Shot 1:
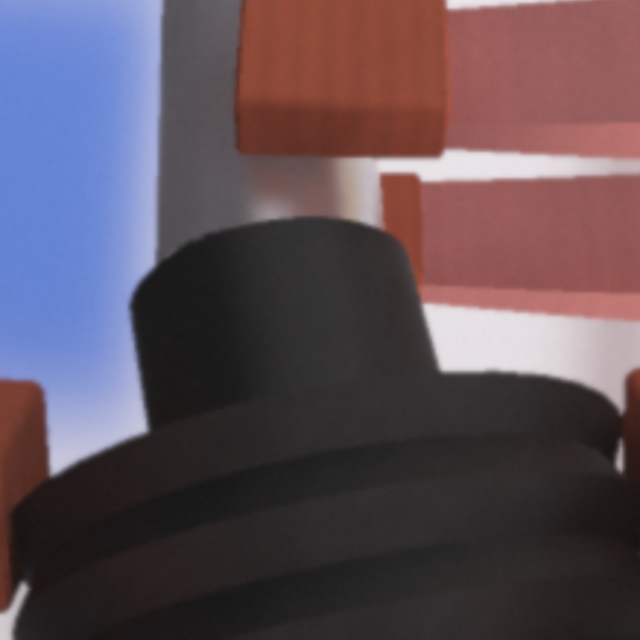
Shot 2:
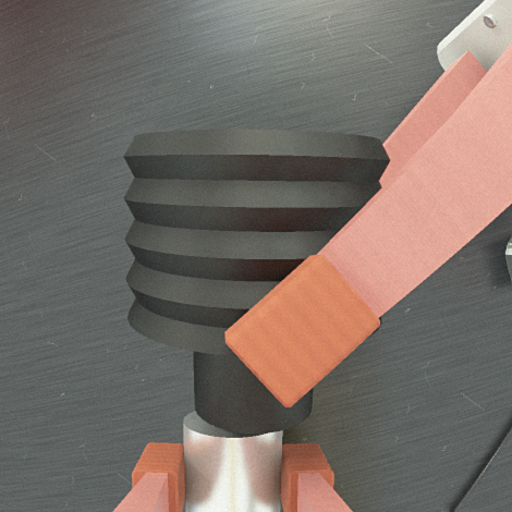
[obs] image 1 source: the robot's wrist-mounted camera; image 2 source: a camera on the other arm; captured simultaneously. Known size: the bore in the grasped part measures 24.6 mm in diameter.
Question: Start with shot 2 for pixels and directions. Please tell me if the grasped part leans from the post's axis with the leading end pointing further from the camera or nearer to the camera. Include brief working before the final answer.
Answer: If it were straight, the grasped part would be seen about 72° from end-on
It's seen about 64° from end-on
Its tail end leans 72 - 64 = 8° nearer to the camera, so its leading end points further from the camera
Answer: further
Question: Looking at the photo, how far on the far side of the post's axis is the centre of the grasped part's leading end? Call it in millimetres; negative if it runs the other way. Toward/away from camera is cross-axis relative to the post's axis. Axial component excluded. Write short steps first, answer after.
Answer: Shot 2: leading end at [253, 406], post at [233, 420]
Shot 1: leading end at [270, 290], post at [271, 282]
Let g be the gap along the axis, d the offset away from shot 2's camera, and s the offset to the right in shot 2
s ≈ 4.9 mm
In shot 2 it looks 3.5 mm out along the axis: 0.95 g + 0.33 d - 0.01 s = 3.5
In shot 1 it looks -0.2 mm across the axis (right is positive): -1.0 d + 0.03 s = -0.2
Solving: g = 3.6 mm, d = 0.3 mm
Answer: 0.3
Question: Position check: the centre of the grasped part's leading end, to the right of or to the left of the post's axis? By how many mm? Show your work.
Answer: Leading end at [253, 406], post at [233, 420]
Gap along the axis ≈ 3.6 mm
Pushed straight on, it lands at [253, 420]
Its miss has a component of 20.1 px to the right
Scale that way ≈ 4.1 px/mm
Offset = 20.1 / 4.1 = 4.9 mm
Answer: right, 4.9 mm
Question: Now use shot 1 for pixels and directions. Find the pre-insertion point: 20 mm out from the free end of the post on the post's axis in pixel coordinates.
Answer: [278, 459]
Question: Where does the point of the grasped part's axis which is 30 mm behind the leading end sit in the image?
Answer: [332, 571]
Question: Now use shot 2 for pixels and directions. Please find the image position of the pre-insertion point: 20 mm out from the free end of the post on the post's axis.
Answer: [233, 340]
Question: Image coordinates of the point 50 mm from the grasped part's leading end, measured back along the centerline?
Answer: [256, 197]
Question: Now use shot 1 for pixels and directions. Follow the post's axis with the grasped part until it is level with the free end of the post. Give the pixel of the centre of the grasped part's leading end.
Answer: [269, 259]
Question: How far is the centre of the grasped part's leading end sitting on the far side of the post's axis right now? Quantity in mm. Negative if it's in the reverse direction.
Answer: -4.9
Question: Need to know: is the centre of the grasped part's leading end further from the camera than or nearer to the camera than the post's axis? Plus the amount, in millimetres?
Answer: nearer, 4.9 mm
